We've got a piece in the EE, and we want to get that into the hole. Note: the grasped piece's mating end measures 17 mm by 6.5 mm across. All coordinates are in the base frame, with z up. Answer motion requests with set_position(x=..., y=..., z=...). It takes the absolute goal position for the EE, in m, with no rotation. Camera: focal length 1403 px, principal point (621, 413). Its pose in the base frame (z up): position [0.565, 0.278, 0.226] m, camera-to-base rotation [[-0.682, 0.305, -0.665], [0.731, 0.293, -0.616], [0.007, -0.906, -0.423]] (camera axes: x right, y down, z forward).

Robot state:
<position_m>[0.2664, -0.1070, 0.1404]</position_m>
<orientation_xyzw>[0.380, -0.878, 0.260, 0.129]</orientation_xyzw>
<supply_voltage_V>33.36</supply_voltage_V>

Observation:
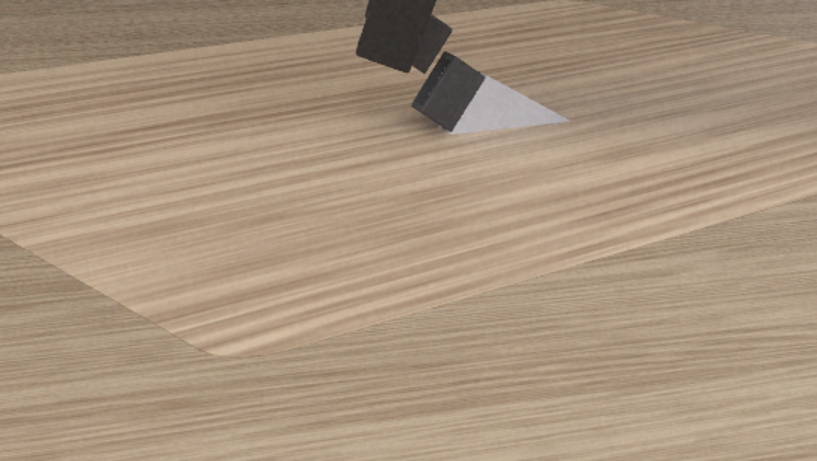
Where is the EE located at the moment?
[0.2664, -0.1070, 0.1404]
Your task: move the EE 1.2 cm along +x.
set_position(x=0.2784, y=-0.1070, z=0.1404)
